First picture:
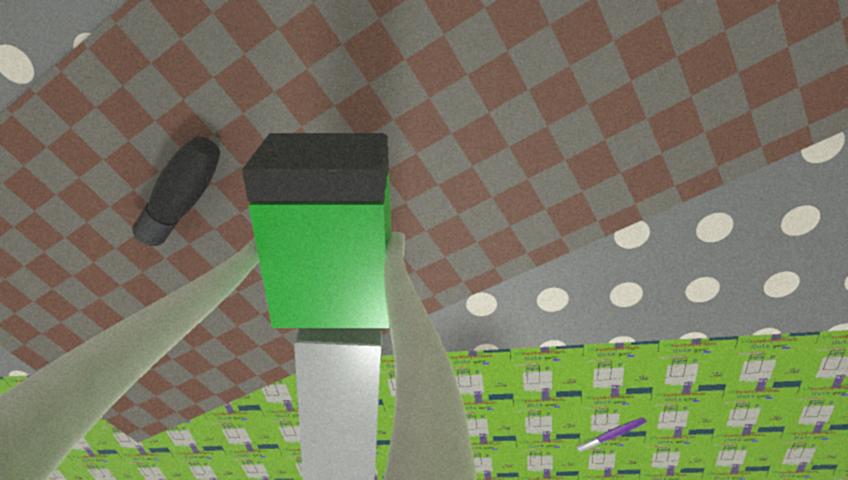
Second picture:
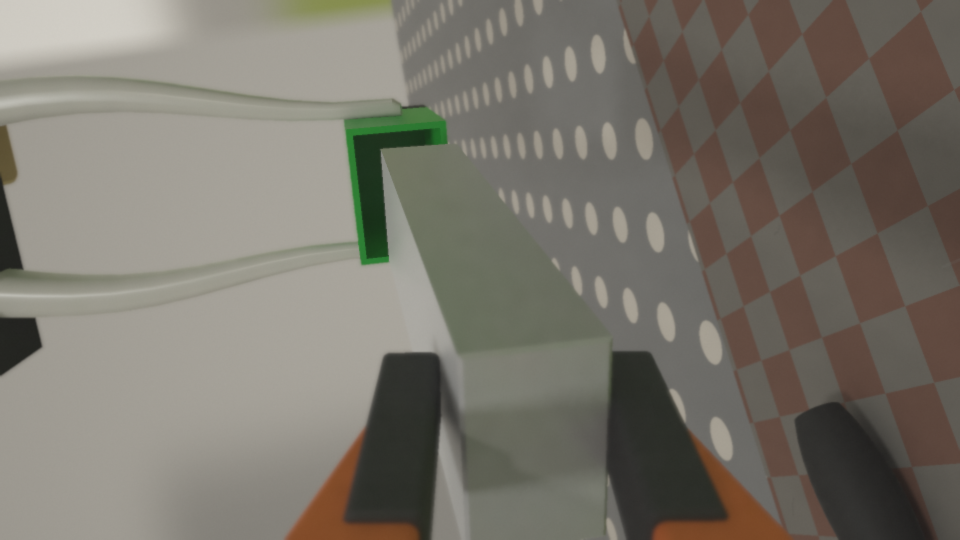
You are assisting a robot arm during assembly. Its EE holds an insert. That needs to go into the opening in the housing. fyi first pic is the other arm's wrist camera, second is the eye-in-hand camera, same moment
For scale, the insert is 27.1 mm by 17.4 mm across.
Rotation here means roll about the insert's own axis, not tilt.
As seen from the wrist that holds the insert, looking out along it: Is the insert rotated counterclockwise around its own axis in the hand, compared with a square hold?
Yes

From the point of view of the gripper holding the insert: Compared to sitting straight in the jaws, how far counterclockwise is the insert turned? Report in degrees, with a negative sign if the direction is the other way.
2

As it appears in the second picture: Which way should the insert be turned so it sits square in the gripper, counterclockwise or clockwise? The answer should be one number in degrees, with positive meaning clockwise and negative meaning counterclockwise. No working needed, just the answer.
2
